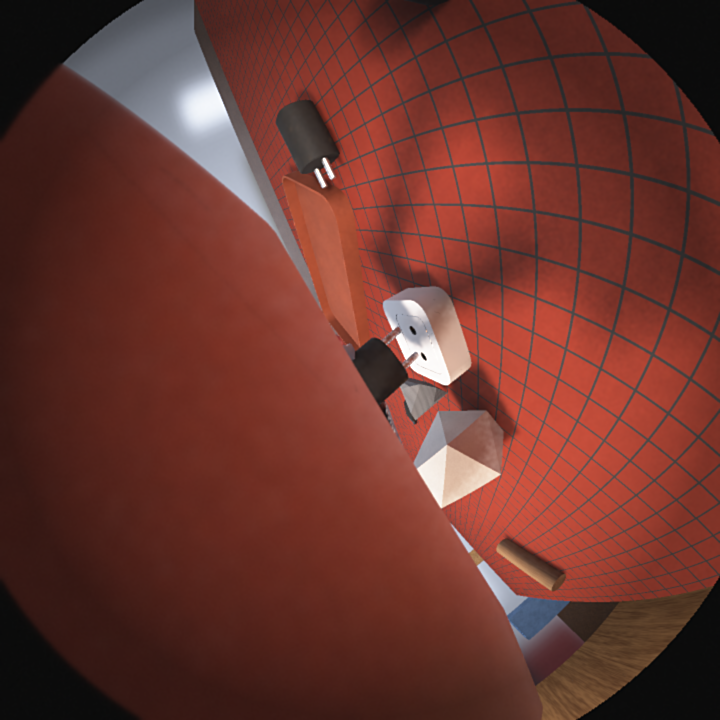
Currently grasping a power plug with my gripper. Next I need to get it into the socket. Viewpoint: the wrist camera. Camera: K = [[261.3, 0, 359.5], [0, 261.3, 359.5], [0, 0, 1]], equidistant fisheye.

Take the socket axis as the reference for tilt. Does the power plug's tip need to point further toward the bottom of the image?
Yes
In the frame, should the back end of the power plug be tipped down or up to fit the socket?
up
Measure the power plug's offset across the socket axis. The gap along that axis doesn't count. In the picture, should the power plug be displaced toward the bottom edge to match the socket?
Yes
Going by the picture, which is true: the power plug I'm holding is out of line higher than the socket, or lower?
higher
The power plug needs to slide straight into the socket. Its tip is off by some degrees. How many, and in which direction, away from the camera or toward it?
3 degrees, toward the camera.
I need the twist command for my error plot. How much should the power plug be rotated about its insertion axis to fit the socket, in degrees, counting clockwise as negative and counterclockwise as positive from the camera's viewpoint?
-11°
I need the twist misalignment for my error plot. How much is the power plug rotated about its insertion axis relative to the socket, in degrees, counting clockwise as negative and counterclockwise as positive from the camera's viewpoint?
11°
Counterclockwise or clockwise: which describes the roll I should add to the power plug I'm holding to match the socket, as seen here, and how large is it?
Clockwise, 11°.
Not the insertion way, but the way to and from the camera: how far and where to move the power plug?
3.9 mm farther from the camera
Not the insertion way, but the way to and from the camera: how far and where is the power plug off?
3.9 mm too close to the camera
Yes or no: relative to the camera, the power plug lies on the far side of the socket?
No
